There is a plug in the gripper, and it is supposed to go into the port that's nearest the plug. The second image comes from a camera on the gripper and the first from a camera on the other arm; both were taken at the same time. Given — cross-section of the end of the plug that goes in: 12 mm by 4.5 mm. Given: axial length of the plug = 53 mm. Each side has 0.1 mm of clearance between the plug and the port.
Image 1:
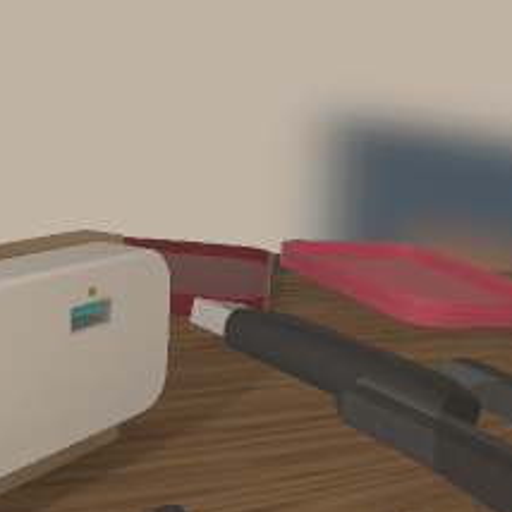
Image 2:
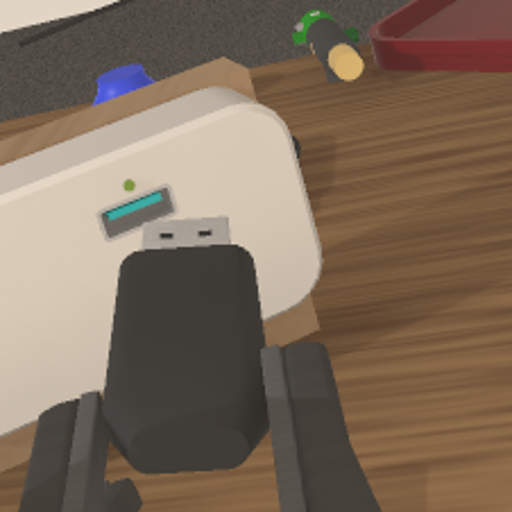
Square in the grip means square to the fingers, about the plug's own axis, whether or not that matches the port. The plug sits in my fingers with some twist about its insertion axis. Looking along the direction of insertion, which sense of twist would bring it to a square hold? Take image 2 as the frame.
Counterclockwise
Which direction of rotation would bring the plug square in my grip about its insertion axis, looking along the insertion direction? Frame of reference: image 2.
Counterclockwise
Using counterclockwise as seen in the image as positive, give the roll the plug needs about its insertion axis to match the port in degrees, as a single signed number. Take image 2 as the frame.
12
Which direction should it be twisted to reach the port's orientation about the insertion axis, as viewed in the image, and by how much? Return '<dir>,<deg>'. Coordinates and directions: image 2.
counterclockwise,12
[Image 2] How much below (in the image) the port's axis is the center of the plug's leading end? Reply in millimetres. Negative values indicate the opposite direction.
-6.3
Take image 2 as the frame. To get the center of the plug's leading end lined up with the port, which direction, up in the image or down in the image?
down
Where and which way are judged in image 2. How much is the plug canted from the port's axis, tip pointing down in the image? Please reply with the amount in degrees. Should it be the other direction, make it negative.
-5
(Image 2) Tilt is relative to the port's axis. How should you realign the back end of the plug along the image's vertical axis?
Tilt it up
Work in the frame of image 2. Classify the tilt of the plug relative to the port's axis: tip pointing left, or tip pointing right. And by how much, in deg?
right, 19°
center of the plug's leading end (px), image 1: (216, 312)
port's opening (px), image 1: (91, 315)
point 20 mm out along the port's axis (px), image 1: (168, 335)
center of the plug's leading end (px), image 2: (186, 233)
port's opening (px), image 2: (137, 212)
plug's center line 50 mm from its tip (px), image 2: (187, 435)
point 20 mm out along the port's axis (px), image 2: (175, 250)
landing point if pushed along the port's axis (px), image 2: (127, 177)
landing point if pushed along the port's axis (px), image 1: (91, 284)
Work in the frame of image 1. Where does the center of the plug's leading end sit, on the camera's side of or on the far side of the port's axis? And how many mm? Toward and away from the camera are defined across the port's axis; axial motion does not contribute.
camera's side, 1.9 mm
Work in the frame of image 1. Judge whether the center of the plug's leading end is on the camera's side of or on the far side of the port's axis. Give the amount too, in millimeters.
camera's side, 1.9 mm
